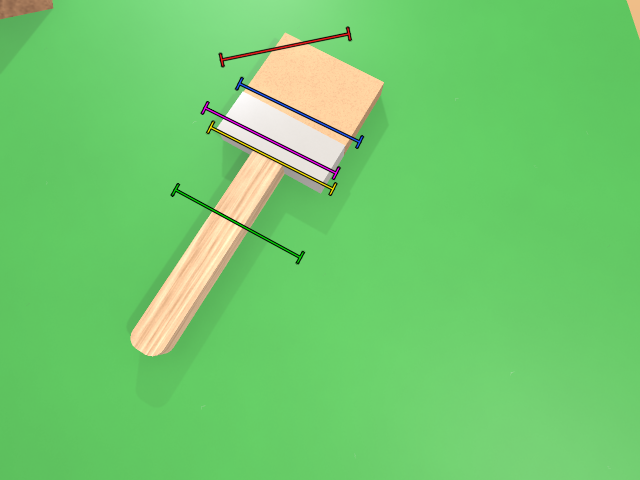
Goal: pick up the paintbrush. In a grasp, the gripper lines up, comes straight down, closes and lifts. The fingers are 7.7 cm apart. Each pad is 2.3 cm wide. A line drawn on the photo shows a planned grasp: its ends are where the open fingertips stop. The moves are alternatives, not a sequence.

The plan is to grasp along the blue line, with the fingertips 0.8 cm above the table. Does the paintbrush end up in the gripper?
Yes

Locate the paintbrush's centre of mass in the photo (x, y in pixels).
(272, 156)

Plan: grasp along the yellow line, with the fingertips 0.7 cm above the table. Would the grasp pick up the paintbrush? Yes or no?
Yes

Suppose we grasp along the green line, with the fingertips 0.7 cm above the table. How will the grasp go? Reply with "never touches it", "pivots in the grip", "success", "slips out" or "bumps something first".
success
